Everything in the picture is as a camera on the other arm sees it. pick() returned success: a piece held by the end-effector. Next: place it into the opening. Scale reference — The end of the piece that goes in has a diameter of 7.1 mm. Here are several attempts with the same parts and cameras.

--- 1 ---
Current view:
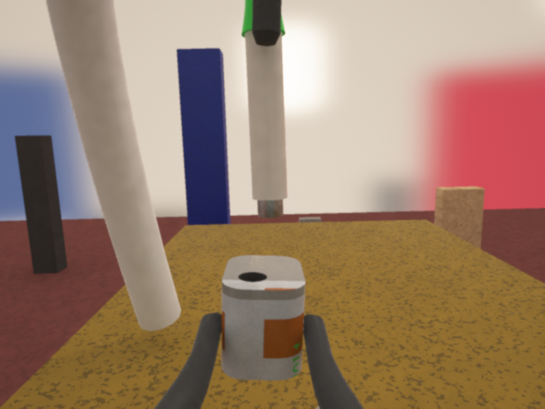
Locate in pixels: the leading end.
[270, 215]

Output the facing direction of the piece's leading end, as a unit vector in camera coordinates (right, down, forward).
[0.04, 0.99, 0.15]

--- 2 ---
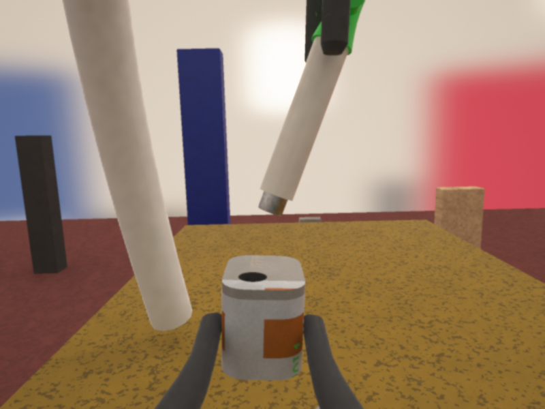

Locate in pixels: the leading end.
[269, 211]

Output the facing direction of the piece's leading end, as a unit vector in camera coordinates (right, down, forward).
[-0.35, 0.93, 0.07]

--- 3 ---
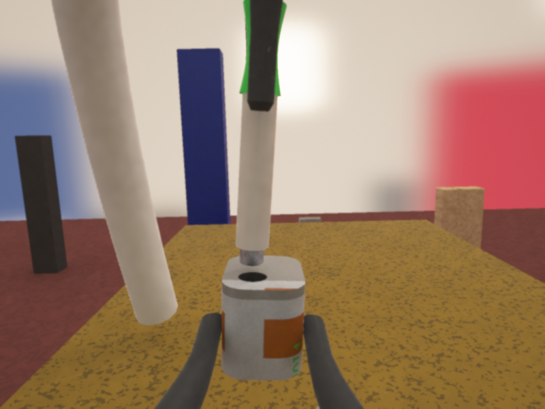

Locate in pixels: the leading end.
[251, 262]

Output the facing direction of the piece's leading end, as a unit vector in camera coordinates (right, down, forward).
[-0.06, 0.98, 0.19]

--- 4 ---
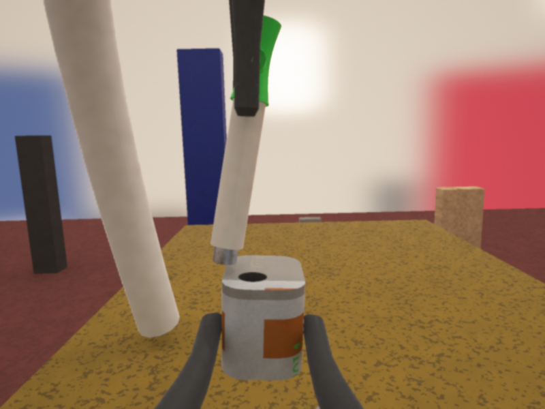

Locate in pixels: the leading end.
[224, 262]

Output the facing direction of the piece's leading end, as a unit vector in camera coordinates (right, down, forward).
[-0.16, 0.98, 0.06]

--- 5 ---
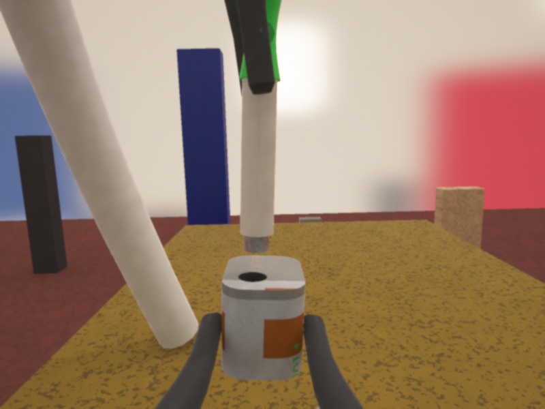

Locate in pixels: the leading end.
[256, 249]

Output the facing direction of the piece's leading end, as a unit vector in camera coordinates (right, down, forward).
[-0.03, 0.99, 0.16]

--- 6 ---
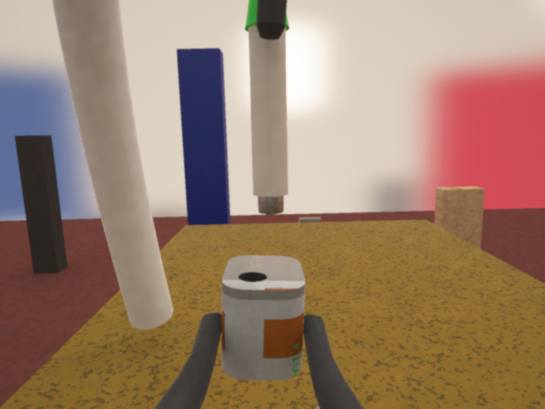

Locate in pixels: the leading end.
[271, 211]

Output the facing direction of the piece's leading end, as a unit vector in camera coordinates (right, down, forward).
[0.02, 0.98, 0.17]

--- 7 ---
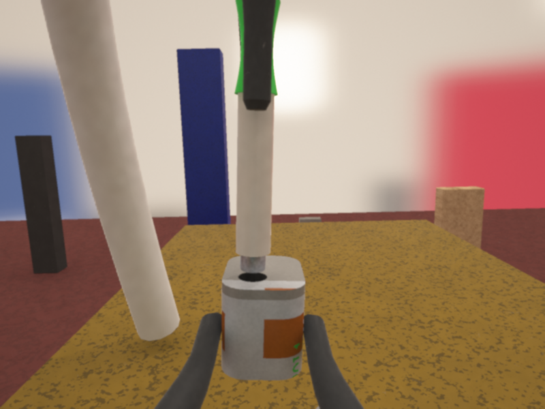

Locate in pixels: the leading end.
[252, 268]

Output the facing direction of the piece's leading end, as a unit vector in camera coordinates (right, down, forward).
[-0.03, 0.99, 0.16]

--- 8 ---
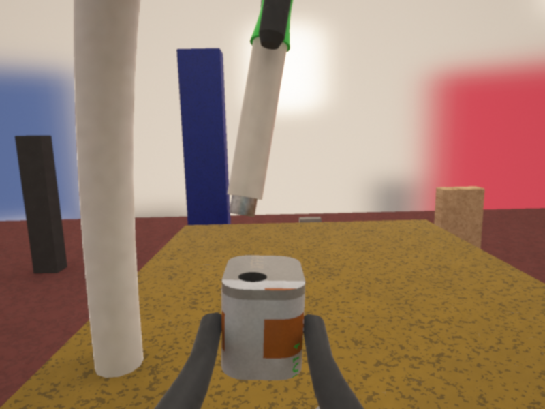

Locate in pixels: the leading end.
[241, 214]

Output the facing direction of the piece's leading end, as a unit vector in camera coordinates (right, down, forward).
[-0.16, 0.99, -0.02]
